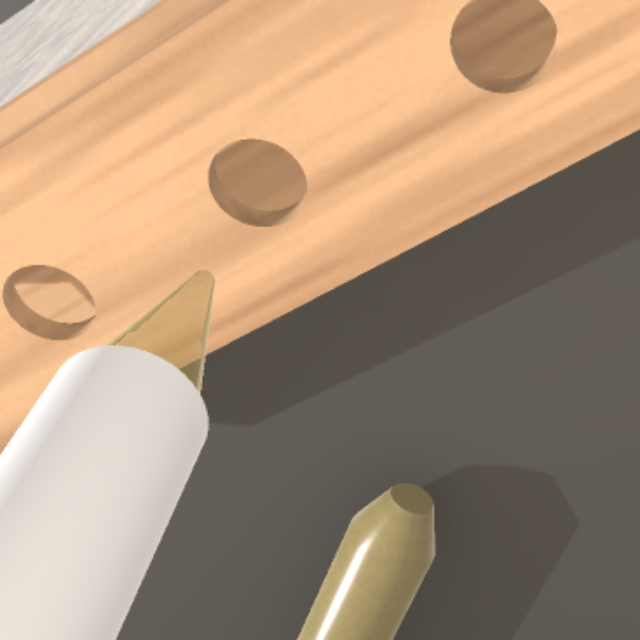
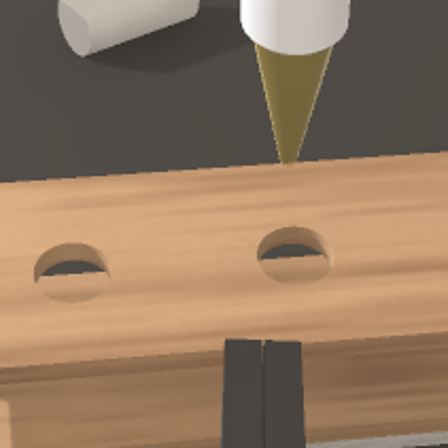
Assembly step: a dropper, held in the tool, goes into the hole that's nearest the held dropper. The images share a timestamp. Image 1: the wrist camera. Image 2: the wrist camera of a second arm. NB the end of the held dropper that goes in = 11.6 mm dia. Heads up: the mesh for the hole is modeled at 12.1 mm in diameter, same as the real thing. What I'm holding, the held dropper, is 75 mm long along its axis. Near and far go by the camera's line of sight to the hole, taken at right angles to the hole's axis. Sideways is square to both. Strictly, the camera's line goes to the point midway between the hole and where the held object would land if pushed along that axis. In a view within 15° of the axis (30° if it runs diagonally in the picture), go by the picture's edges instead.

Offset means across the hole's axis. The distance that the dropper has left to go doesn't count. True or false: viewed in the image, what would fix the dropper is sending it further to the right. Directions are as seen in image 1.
True

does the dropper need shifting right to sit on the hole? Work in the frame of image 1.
yes

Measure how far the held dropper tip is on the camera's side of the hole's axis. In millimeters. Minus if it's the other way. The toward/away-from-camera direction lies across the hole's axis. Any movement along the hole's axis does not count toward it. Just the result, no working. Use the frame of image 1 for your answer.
-2

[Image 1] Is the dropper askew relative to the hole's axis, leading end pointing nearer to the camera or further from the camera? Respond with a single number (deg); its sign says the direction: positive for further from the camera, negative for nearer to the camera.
2

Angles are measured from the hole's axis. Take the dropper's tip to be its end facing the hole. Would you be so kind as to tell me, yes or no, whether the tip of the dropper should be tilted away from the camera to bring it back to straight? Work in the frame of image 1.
No

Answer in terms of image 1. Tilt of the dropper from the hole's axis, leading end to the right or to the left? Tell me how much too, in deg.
4 degrees right

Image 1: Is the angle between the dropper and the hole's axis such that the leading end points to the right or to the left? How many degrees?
4 degrees right
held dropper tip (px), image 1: (204, 279)
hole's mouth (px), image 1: (257, 184)
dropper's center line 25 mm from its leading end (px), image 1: (126, 417)
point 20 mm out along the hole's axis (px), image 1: (224, 274)
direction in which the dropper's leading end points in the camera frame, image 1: [0.08, -0.54, 0.84]
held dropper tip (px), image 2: (288, 161)
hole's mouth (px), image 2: (295, 255)
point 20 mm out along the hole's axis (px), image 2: (304, 163)
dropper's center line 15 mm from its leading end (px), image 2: (292, 76)
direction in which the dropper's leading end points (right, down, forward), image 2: [-0.02, 0.56, 0.82]
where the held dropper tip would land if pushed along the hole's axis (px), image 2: (280, 253)
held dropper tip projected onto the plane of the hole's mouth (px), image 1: (240, 188)
